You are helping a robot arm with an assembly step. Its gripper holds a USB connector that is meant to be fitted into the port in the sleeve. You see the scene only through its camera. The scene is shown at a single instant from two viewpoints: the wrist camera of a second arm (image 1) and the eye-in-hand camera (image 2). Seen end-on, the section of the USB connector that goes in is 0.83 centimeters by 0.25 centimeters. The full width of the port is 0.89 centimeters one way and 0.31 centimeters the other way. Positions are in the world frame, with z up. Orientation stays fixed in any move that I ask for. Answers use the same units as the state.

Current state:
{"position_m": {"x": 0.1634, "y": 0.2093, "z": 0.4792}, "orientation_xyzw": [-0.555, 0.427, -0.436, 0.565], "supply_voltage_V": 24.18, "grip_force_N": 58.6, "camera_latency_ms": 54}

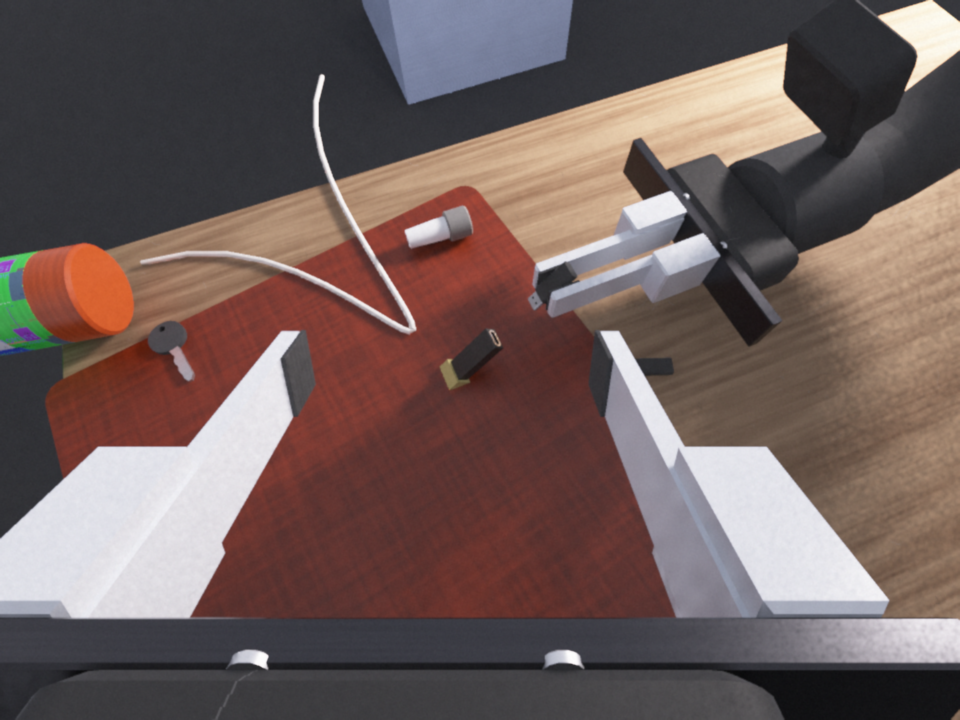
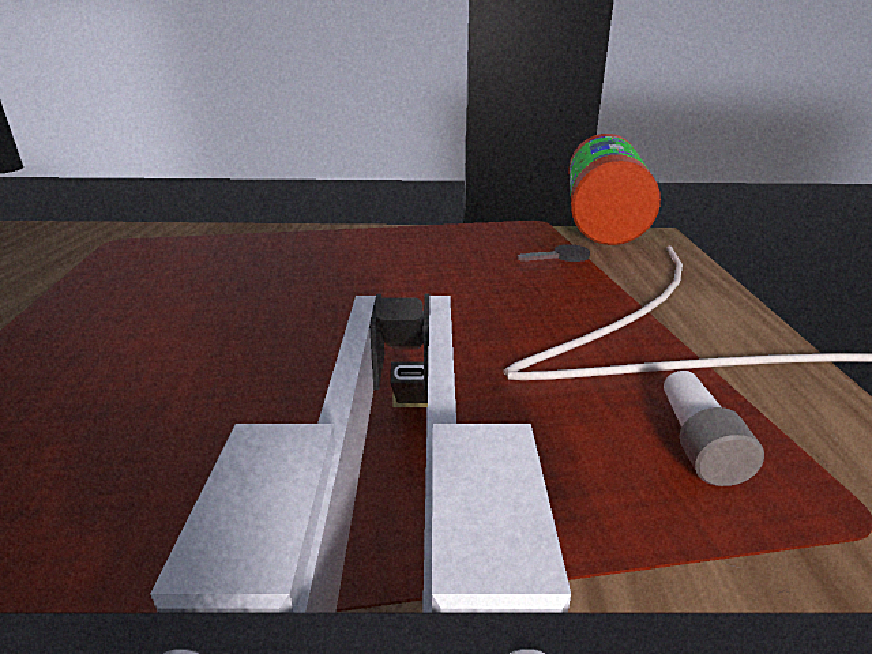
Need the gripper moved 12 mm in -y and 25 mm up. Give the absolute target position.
{"x": 0.1634, "y": 0.1973, "z": 0.5042}
